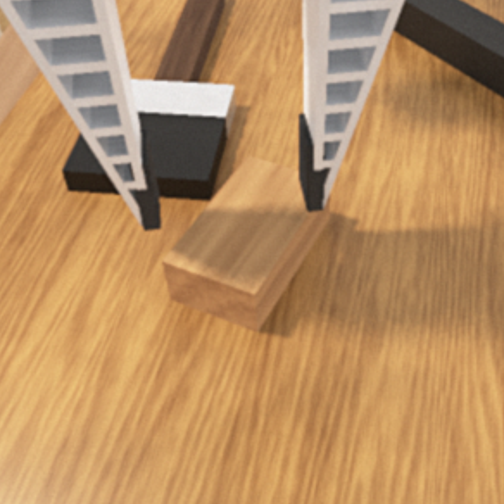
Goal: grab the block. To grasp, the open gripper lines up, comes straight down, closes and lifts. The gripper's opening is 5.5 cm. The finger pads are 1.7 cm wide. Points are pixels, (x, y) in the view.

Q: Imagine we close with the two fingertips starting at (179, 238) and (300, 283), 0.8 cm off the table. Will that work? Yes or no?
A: Yes
